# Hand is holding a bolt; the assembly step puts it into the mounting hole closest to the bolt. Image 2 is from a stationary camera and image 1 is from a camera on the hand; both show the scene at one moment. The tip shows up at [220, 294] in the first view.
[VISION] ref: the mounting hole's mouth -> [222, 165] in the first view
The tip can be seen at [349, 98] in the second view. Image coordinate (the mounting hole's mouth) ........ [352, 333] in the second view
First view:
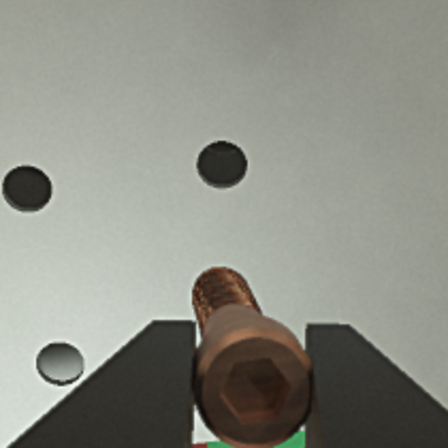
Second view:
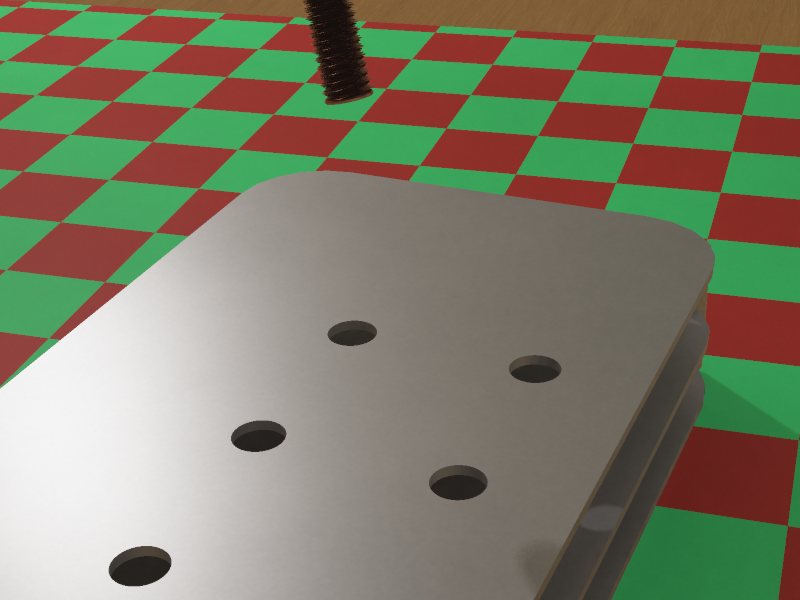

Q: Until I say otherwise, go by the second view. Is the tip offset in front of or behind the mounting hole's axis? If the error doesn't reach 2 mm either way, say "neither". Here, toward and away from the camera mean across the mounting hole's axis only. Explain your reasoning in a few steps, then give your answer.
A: The second view: tip at [349, 98], mounting hole at [352, 333]
The first view: tip at [220, 294], mounting hole at [222, 165]
Let g be the gap along the axis, d the offset away from the second view's camera, and s the offset to the right in the second view
s ≈ 1.9 mm
In the second view it looks 35.9 mm out along the axis: 0.86 g + 0.51 d = 35.9
In the first view it looks 0.6 mm across the axis (right is positive): 0.79 d + 0.61 s = 0.6
Solving: g = 42.2 mm, d = -0.7 mm
Answer: neither
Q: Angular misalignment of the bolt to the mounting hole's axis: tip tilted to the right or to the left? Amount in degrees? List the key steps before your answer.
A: Tip at [349, 98]
10 mm back along its center line: [334, 34]
If it were straight, that would be at [345, 36]
The difference has a component of 10.5 px to the left
At about 6.62 px/mm, that's 10.5 / 6.62 = 1.6 mm
Its tail end leans asin(1.6 / 10) = 9° that way, so its tip points to the right
Answer: 9 degrees right
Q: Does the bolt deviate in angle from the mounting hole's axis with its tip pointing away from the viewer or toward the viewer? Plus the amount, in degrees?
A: 13 degrees toward
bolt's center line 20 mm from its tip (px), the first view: [233, 329]
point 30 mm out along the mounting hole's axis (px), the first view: [218, 242]
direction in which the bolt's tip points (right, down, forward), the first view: [-0.09, 0.00, 1.00]
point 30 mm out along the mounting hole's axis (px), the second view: [341, 169]
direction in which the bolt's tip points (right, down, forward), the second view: [0.21, 0.94, 0.28]
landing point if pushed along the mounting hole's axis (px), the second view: [364, 334]
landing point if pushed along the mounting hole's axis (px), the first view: [225, 176]
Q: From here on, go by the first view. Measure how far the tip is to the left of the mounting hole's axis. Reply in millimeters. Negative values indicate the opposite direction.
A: -0.6
